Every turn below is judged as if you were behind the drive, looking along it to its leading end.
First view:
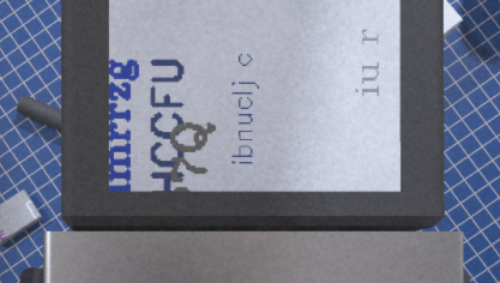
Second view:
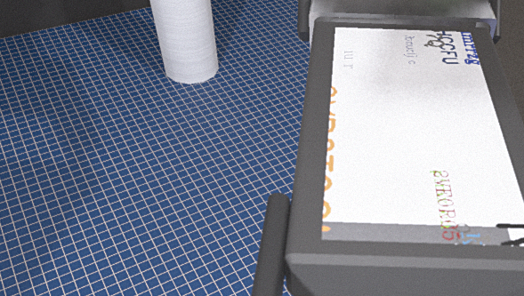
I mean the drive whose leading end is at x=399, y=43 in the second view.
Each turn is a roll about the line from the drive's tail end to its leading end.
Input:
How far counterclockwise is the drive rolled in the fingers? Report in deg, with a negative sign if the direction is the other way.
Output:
0
